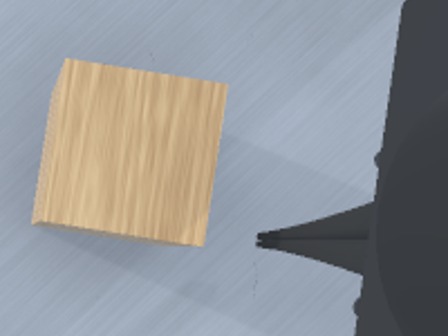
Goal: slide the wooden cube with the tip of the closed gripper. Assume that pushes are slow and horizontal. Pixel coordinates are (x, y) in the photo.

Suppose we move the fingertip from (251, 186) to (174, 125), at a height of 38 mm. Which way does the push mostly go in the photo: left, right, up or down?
left

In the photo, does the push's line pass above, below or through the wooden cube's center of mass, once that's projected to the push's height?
Above it

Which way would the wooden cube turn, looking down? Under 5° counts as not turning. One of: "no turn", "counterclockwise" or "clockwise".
counterclockwise
